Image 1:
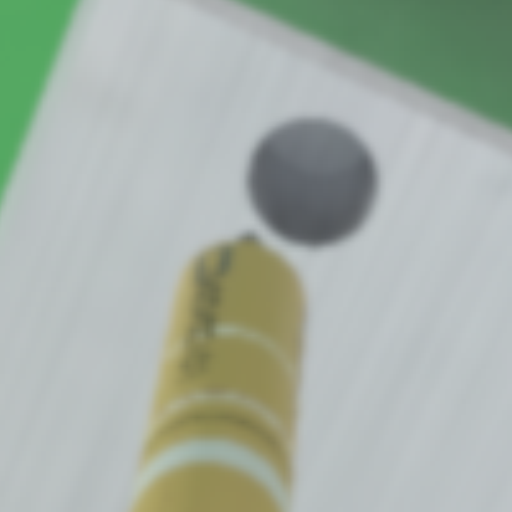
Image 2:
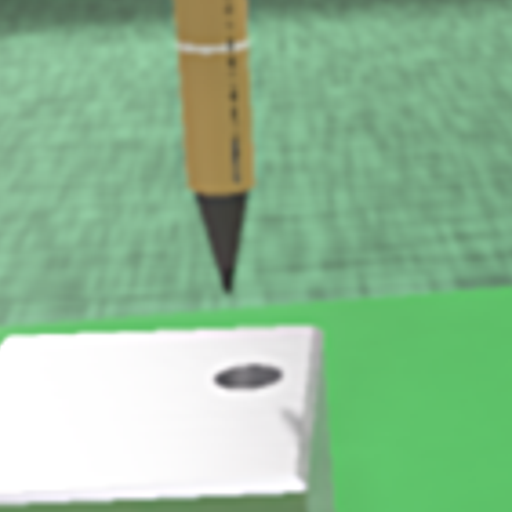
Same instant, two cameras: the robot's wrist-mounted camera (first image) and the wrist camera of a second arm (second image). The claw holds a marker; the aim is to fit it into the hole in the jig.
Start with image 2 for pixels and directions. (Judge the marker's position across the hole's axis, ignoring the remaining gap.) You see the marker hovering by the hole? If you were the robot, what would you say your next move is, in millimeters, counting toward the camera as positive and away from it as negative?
+5 mm
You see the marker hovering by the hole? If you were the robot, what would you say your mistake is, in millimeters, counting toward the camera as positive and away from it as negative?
-5 mm
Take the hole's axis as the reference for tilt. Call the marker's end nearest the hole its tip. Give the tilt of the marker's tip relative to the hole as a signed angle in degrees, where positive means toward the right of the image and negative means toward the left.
-2°
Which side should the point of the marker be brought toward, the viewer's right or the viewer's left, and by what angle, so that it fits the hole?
The viewer's right, 2°
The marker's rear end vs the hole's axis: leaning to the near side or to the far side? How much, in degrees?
0°
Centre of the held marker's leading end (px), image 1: (250, 237)
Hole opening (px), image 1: (312, 183)
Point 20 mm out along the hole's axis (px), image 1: (303, 257)
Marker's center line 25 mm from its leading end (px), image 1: (237, 330)
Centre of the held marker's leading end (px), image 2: (227, 293)
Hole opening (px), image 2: (247, 377)
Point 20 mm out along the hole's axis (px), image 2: (236, 265)
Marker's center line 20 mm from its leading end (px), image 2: (220, 176)
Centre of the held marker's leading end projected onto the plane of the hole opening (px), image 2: (235, 368)
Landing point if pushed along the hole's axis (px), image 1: (258, 187)
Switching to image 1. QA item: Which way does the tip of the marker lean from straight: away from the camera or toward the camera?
The tip leans 2° away from the camera.
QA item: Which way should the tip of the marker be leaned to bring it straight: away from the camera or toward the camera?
The tip should be leaned 2° toward the camera.
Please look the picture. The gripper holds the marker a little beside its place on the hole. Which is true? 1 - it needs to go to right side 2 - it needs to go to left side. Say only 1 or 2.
1
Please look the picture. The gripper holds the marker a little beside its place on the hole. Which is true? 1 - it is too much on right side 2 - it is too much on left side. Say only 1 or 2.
2
